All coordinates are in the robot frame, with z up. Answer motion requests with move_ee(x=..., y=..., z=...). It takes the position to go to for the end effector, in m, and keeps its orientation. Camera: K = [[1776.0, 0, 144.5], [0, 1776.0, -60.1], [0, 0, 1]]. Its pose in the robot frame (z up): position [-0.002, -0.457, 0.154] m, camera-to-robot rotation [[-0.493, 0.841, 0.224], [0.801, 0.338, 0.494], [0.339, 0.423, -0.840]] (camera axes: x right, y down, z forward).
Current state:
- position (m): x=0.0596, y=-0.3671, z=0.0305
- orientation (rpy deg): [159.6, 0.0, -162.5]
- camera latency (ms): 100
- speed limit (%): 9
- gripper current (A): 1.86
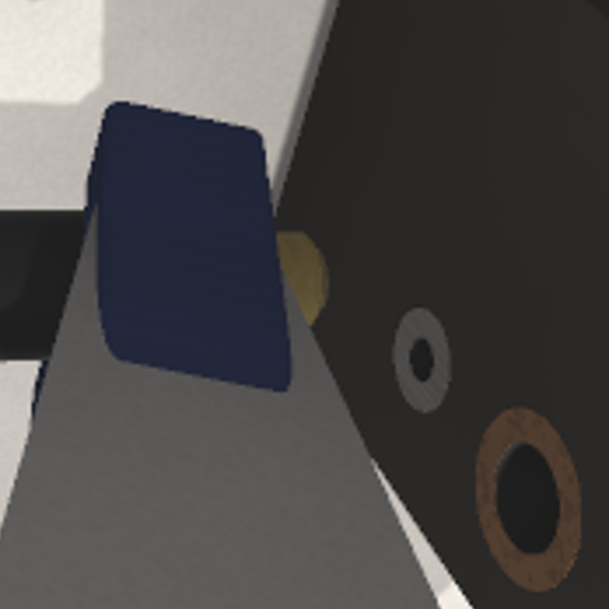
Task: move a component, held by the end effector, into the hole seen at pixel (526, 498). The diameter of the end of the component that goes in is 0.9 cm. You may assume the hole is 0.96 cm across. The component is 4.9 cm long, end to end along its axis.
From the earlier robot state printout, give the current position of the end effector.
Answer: x=0.0596, y=-0.3671, z=0.0305

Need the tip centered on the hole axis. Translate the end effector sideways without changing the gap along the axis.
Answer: move_ee(x=0.0665, y=-0.3649, z=0.0531)
